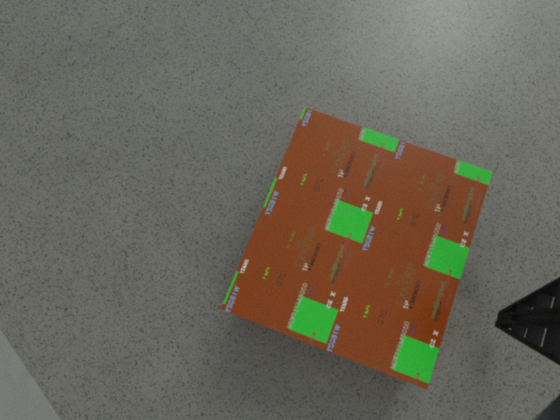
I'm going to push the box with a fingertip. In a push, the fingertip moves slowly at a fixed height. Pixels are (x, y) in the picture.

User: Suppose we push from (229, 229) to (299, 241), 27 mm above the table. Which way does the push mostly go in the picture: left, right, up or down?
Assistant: right

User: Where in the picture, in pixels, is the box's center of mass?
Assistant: (355, 246)

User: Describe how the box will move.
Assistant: It slides along with almost no turn.
